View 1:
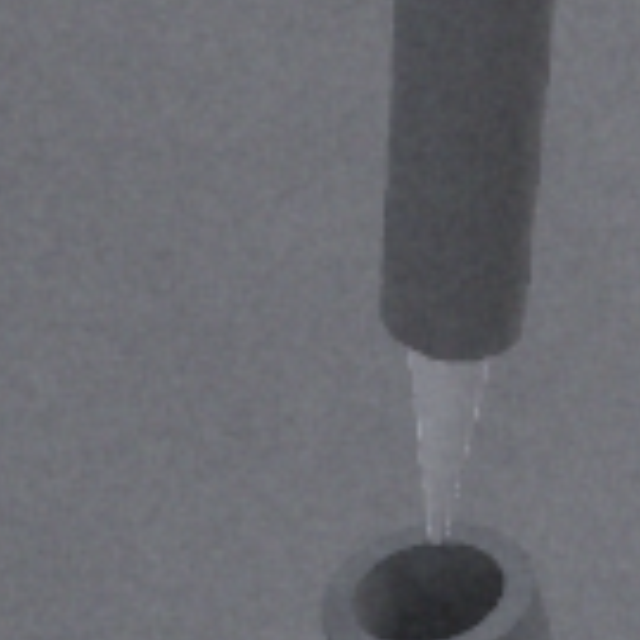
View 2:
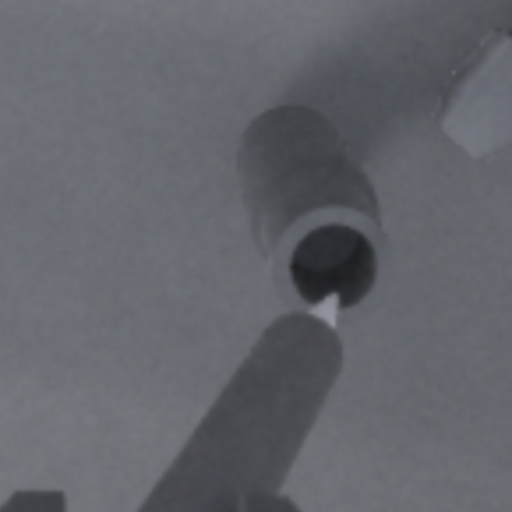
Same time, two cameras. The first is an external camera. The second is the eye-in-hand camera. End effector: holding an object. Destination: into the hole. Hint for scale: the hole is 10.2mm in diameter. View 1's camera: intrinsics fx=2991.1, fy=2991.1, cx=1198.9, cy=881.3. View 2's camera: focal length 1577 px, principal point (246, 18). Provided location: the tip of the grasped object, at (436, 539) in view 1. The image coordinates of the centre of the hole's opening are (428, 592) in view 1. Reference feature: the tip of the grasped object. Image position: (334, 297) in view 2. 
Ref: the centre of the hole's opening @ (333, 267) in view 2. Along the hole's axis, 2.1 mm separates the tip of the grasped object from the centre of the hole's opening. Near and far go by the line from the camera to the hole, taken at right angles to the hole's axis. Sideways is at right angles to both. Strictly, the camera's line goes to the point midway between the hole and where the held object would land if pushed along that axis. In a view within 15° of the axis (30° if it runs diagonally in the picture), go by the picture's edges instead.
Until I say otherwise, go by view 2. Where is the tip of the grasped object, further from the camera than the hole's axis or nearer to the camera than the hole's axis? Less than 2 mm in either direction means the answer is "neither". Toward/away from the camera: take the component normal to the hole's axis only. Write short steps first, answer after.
View 2: tip at (334, 297), hole at (333, 267)
View 1: tip at (436, 539), hole at (428, 592)
Let g be the gap along the axis, d the offset away from view 2's camera, and s the offset to the right in view 2
s ≈ -1.2 mm
In view 2 it looks 3.2 mm out along the axis: 0.27 g + 0.96 d + 0.01 s = 3.2
In view 1 it looks 3.2 mm out along the axis: 0.76 g + 0.64 d + 0.11 s = 3.2
Solving: g = 2.1 mm, d = 2.8 mm
Answer: further
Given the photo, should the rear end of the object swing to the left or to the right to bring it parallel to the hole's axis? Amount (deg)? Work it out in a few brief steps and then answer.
Tip at (334, 297)
50 mm back along its center line: (227, 474)
If it were straight, that would be at (395, 460)
The difference has a component of 162.5 px to the left
At about 11.95 px/mm, that's 162.5 / 11.95 = 13.6 mm
Its rear end leans asin(13.6 / 50) = 16° that way, so its tip points to the right
Answer: right, 16 degrees
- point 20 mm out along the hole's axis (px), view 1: (352, 353)
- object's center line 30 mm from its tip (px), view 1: (463, 174)
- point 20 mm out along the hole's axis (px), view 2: (353, 316)
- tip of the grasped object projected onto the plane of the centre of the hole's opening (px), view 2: (332, 292)
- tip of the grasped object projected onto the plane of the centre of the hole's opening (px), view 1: (444, 563)
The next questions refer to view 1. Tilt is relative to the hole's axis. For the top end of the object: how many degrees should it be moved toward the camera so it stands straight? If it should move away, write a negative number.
-6°
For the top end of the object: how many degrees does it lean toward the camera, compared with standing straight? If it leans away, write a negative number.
+6°
